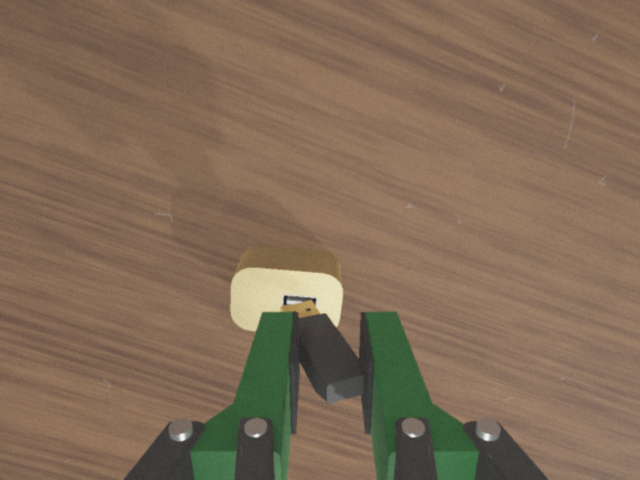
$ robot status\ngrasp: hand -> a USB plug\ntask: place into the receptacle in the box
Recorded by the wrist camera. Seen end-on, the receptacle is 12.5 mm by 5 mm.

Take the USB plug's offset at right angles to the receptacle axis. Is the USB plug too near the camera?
Yes
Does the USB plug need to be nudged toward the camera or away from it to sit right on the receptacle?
Away from it
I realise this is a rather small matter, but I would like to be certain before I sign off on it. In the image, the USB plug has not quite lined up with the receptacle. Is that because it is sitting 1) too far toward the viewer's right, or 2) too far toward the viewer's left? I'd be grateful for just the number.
2
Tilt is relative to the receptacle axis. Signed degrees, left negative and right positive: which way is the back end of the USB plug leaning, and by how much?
+21°
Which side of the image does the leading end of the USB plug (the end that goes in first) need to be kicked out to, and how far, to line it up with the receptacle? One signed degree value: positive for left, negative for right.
-21°
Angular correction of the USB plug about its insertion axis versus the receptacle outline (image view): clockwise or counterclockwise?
clockwise
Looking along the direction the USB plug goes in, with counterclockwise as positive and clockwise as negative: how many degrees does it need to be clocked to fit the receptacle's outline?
-5°
